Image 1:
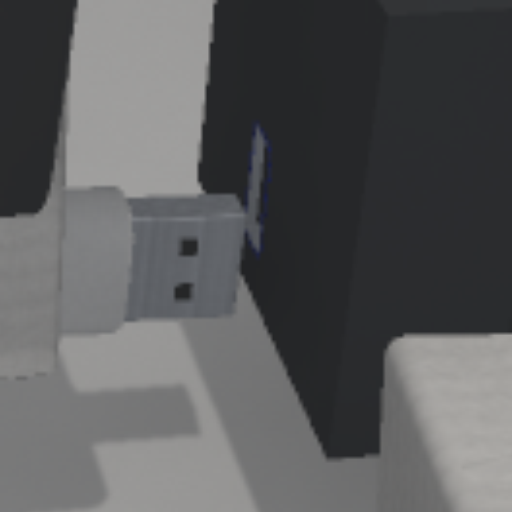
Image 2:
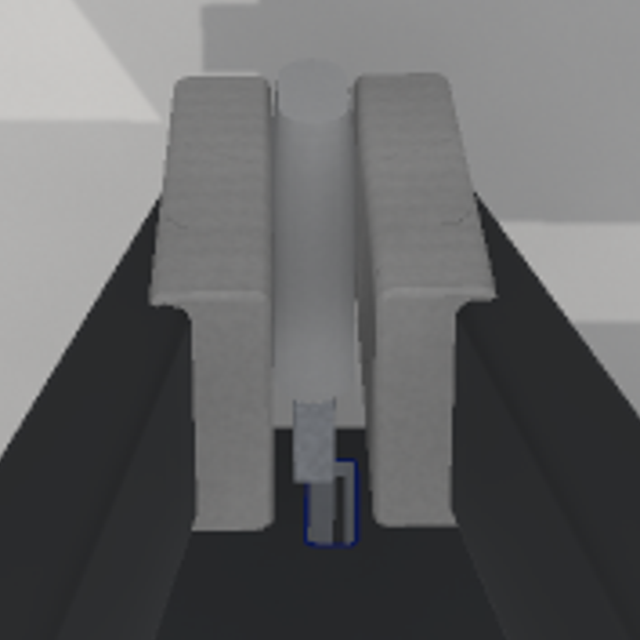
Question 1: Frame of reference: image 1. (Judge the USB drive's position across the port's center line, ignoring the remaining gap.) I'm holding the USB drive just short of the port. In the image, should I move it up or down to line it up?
up

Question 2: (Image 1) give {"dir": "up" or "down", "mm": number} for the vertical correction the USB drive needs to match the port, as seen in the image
{"dir": "up", "mm": 6.3}

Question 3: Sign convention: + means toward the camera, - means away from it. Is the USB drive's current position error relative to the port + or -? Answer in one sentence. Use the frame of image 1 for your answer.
The error is -.
